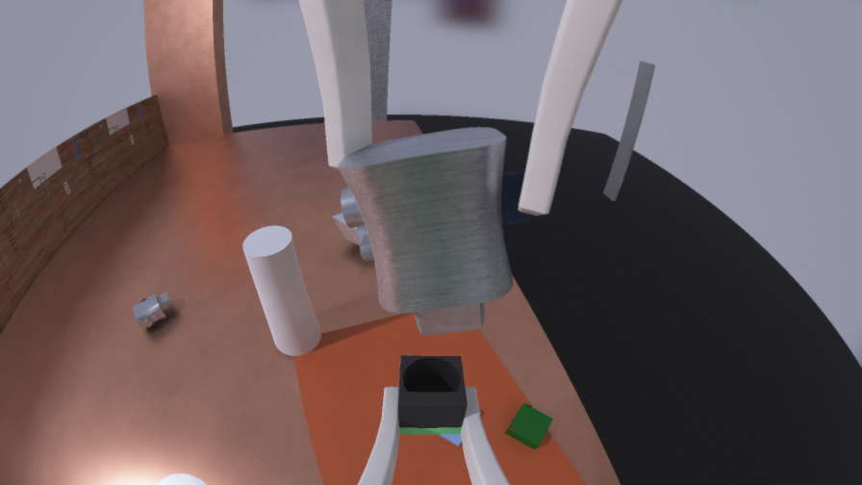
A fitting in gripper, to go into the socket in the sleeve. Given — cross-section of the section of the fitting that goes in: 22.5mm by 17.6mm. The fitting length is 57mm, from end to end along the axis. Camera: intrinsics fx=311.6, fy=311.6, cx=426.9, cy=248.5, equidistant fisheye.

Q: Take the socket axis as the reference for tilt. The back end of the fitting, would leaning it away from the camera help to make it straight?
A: Yes
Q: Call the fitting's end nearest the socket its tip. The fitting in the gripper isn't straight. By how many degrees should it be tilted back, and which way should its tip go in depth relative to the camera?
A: 3°, tip toward the camera
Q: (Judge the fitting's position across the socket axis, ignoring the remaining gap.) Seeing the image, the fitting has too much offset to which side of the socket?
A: The right
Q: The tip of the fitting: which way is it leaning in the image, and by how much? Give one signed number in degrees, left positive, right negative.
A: -11°
